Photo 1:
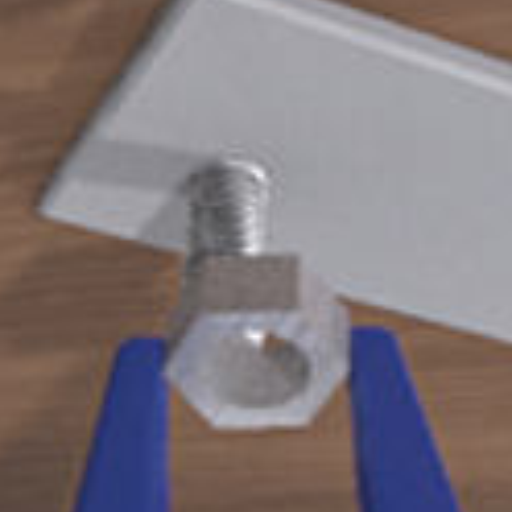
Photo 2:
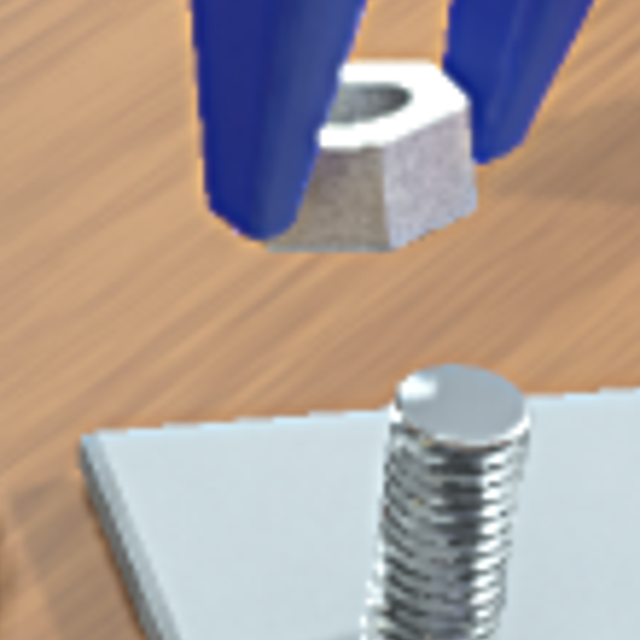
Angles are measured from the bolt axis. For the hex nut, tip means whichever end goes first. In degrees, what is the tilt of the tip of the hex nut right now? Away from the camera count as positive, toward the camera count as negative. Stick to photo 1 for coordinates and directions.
+17°
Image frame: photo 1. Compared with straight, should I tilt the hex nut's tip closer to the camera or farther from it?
Closer to the camera.
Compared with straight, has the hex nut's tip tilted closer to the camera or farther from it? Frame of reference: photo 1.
Farther from the camera.
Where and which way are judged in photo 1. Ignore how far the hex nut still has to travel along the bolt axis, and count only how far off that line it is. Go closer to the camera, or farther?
Farther.
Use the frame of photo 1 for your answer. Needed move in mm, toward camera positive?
-14 mm
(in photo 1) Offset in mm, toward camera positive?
14 mm
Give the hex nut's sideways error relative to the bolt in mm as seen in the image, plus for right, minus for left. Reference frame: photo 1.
+3 mm
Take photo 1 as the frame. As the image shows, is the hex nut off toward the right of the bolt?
Yes
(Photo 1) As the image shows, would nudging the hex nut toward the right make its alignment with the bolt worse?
Yes
